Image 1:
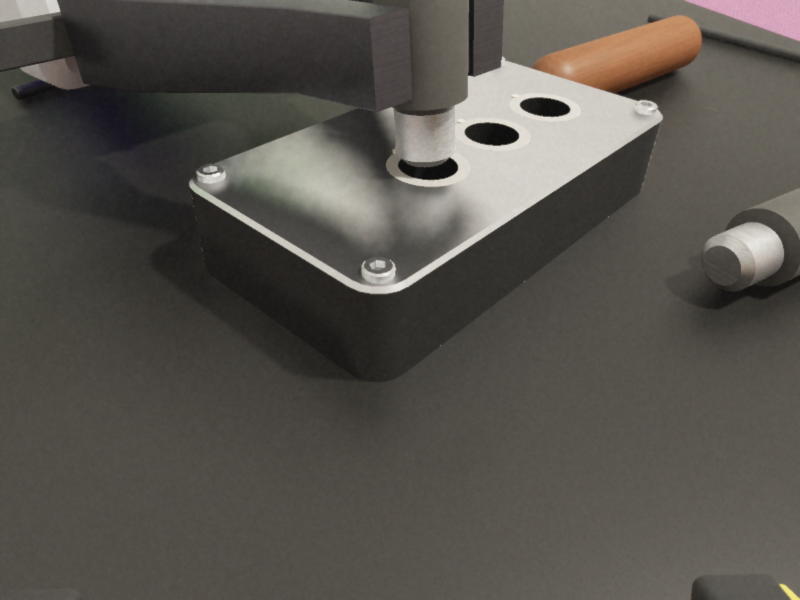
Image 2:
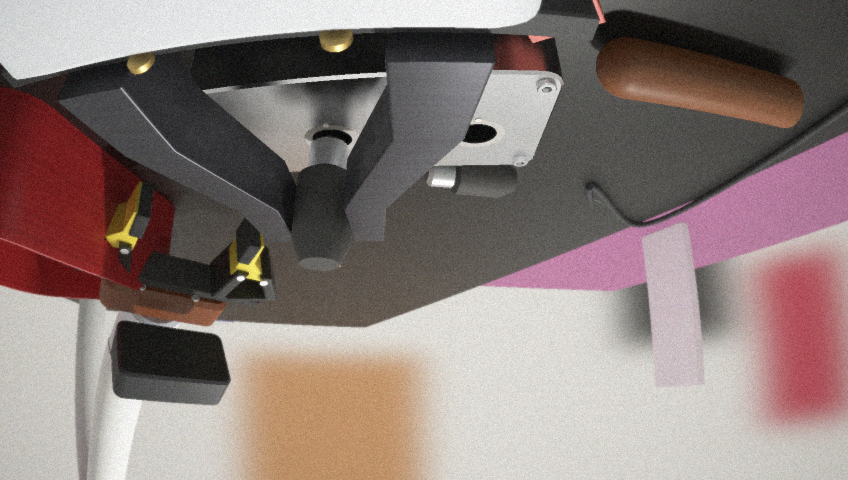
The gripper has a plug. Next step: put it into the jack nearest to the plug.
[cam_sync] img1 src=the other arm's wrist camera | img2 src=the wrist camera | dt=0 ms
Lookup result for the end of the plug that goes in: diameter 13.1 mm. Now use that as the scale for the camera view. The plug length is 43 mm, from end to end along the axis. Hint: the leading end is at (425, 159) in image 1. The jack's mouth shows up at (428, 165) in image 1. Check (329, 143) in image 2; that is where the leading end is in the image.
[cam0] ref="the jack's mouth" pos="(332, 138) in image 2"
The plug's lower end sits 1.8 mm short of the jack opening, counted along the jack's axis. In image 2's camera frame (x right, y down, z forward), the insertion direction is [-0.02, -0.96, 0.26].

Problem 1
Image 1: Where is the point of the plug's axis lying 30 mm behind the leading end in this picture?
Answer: (421, 15)

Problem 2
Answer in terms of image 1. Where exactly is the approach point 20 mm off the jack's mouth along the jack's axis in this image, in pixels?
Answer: (433, 77)

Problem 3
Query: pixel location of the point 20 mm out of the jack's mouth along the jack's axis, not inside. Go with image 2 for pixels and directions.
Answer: (328, 193)

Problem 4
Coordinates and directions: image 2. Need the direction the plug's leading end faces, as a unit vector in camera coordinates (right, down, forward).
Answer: [-0.02, -0.93, 0.37]

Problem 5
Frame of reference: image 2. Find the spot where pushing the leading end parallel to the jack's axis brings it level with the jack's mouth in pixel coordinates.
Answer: (330, 138)

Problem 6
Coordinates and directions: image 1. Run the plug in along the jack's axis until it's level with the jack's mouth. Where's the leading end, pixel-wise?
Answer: (425, 166)

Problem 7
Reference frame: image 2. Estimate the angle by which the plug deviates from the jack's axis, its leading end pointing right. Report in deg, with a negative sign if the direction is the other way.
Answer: 1

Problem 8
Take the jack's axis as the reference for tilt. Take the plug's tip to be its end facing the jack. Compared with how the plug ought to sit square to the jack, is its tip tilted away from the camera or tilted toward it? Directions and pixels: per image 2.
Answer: Away from the camera

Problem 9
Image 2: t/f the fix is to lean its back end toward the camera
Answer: false
